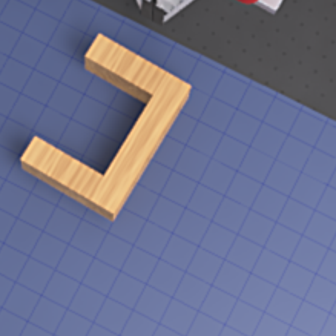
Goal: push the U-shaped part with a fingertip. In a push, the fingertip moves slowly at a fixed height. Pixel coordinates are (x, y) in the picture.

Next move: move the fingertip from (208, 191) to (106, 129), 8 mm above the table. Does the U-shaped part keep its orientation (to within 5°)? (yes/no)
yes
